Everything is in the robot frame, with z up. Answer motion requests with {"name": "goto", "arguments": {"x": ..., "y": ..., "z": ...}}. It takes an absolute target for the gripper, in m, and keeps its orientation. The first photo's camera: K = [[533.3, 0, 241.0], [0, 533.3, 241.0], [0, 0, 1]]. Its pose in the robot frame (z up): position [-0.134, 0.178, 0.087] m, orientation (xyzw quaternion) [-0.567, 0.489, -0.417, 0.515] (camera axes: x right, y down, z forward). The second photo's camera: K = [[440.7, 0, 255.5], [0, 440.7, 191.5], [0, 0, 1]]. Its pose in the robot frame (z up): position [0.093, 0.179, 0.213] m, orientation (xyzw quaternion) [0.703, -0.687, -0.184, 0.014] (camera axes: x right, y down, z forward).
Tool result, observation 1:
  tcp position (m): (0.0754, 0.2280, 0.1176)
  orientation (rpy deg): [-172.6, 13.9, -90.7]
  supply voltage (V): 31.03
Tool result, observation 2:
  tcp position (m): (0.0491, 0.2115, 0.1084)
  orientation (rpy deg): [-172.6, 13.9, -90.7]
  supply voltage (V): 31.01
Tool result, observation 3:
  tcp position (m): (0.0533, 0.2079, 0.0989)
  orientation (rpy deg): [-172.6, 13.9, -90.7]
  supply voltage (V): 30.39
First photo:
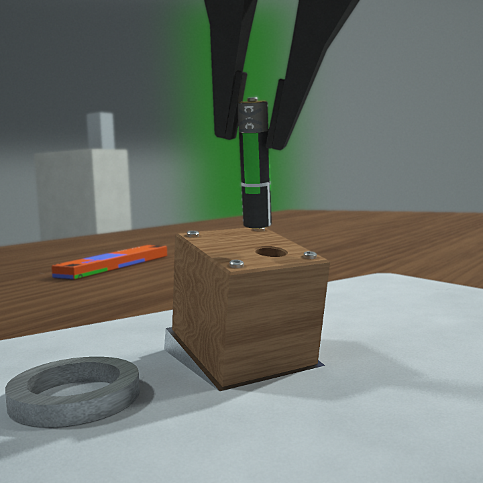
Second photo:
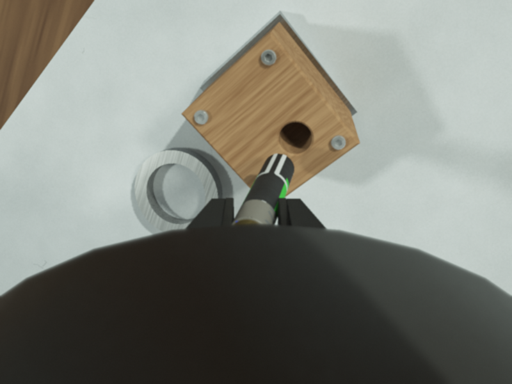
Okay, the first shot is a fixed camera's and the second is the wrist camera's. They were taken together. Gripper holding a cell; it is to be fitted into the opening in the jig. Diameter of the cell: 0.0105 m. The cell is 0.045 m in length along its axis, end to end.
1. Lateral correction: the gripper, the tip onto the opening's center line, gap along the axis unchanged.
{"name": "goto", "arguments": {"x": 0.0597, "y": 0.2028, "z": 0.0993}}

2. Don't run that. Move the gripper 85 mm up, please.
{"name": "goto", "arguments": {"x": 0.0533, "y": 0.2079, "z": 0.1839}}
